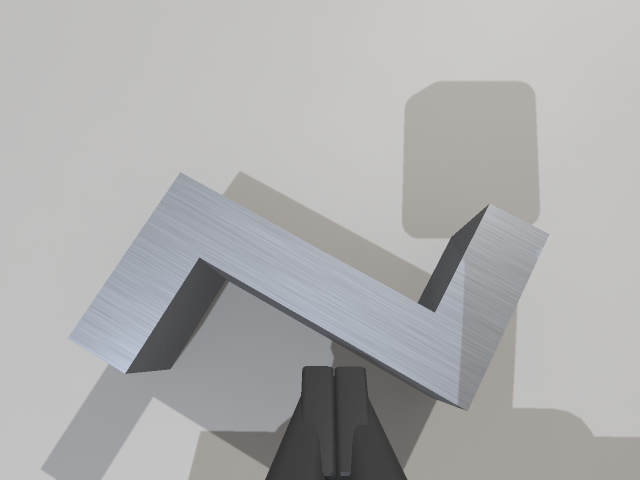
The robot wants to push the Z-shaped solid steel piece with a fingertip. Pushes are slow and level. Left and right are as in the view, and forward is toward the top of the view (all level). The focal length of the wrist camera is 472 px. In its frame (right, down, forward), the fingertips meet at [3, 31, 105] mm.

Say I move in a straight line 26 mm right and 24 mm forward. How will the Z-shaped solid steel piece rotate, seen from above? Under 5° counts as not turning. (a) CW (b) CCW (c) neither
b
